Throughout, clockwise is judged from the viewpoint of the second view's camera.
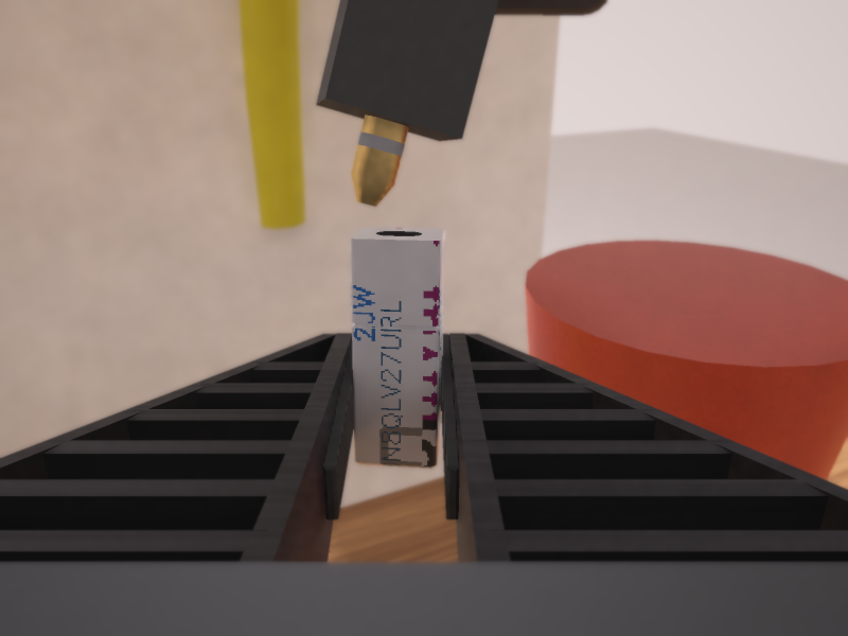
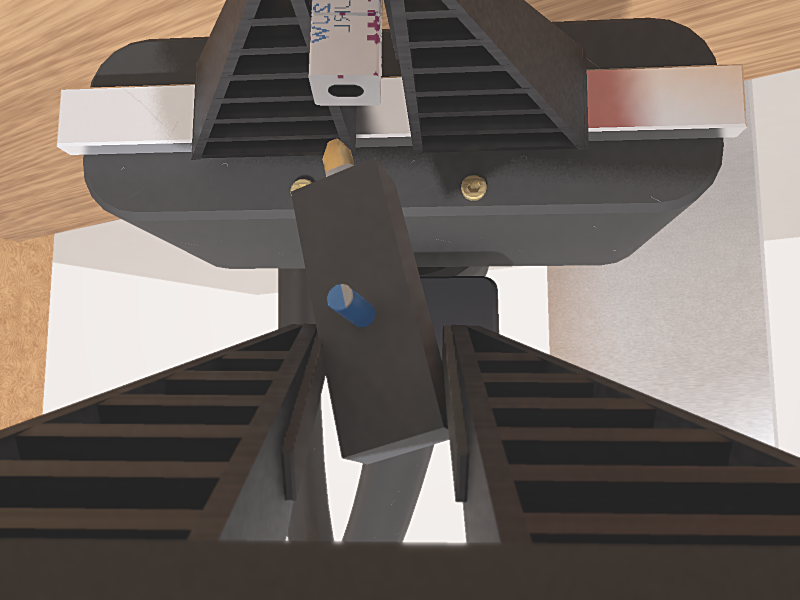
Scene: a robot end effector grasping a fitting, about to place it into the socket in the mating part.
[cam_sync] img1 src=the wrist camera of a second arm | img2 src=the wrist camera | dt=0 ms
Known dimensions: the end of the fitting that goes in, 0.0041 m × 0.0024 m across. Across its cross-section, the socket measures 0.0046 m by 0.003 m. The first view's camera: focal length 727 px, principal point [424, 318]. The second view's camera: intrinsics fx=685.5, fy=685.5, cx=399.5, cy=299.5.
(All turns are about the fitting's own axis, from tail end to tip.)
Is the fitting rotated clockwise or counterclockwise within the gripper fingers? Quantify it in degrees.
20 degrees counterclockwise
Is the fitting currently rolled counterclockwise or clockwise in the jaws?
Counterclockwise
